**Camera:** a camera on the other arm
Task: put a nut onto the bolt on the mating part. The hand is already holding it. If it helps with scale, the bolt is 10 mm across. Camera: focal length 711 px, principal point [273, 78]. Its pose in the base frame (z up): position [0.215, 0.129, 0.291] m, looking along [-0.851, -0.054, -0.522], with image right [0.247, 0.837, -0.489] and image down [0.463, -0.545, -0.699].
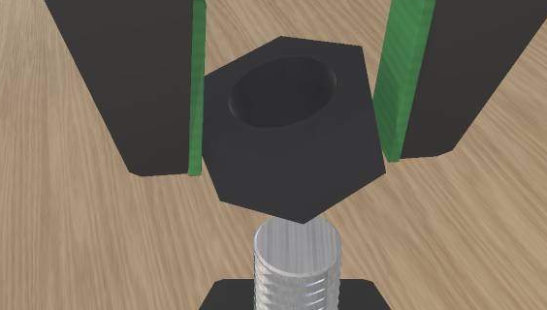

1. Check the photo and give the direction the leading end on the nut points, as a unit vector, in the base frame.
[-0.08, -0.27, -0.96]

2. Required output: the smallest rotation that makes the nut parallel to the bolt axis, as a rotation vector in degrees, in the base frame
[-13, 1, 1]

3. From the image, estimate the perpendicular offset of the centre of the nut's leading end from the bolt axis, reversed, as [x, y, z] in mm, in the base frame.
[0.0, -0.1, 0.0]

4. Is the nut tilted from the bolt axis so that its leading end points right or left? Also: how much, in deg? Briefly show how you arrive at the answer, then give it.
Leading end at [300, 155]
10 mm back along its center line: [278, 77]
If it were straight, that would be at [302, 72]
The difference has a component of 24.5 px left
At about 10.9 px/mm, that's 24.5 / 10.9 = 2.2 mm
Its back end leans asin(2.2 / 10) = 13° that way, so its leading end points right
So: Right, 13 degrees

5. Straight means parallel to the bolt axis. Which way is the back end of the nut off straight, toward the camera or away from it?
Toward the camera, by 3°.

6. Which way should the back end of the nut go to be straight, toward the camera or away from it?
Away from the camera, by 3°.

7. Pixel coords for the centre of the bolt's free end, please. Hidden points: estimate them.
[297, 241]

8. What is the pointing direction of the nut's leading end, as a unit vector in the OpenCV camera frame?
[0.23, 0.78, 0.58]

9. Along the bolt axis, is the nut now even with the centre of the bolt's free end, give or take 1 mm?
No

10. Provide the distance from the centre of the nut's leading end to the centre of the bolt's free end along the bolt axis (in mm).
12.1 mm

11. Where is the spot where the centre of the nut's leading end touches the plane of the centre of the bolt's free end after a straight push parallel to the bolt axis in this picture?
[298, 240]
